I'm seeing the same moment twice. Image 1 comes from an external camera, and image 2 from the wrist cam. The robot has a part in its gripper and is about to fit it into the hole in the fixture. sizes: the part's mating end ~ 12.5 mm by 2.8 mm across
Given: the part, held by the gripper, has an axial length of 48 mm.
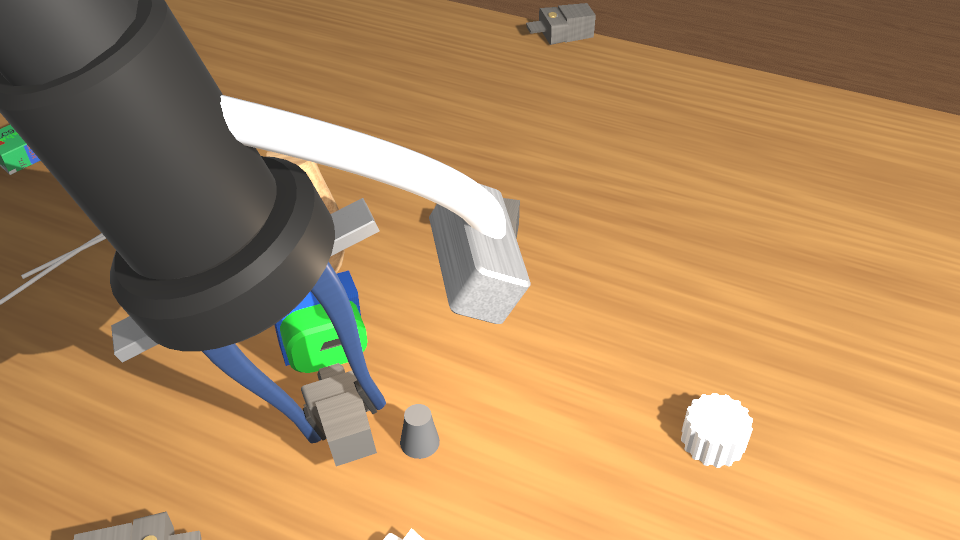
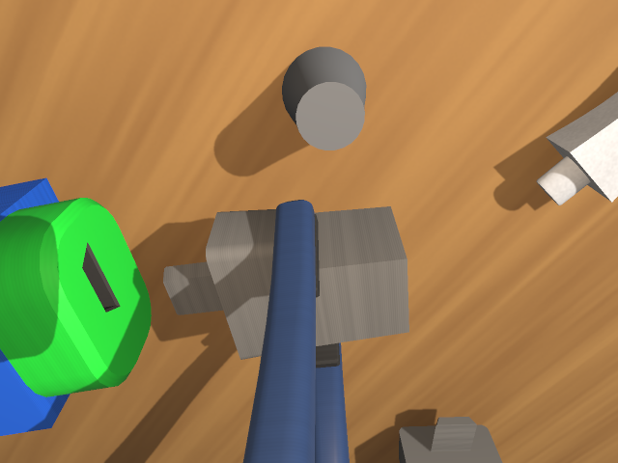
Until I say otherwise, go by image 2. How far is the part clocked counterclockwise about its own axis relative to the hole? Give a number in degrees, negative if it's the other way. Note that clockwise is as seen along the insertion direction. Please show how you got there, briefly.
Across its leading end, its midline runs from (162, 273) to (180, 314)
Matched to the hole, that would run from (163, 271) to (179, 315)
So it's rolled about 4° counterclockwise
Answer: 4

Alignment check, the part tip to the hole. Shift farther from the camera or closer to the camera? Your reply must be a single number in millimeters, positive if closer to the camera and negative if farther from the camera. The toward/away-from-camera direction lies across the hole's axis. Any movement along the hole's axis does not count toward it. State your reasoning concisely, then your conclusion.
Image 2: leading end at (171, 294), hole at (99, 282)
Image 1: leading end at (329, 367), hole at (335, 342)
Let g be the gap along the axis, d the offset away from image 2's camera, and s the offset downward in image 2
s ≈ 4.9 mm
In image 2 it looks 13.1 mm out along the axis: 0.87 g + 0.5 d - 0.01 s = 13.1
In image 1 it looks -6.7 mm across the axis (right is positive): -0.64 d - 0.77 s = -6.7
Solving: g = 12.5 mm, d = 4.6 mm
Answer: 4.6

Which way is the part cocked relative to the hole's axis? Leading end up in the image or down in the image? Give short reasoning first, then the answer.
Leading end at (171, 294)
30 mm back along its center line: (313, 277)
If it were straight, that would be at (312, 269)
The difference has a component of 7.9 px down in the image
At about 4.91 px/mm, that's 7.9 / 4.91 = 1.6 mm
Its tail end leans asin(1.6 / 30) = 3° that way, so its leading end points up in the image
Answer: Up
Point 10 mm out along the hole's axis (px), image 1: (341, 358)
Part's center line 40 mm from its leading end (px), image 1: (348, 434)
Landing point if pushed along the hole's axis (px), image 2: (114, 304)
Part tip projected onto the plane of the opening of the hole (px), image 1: (322, 348)
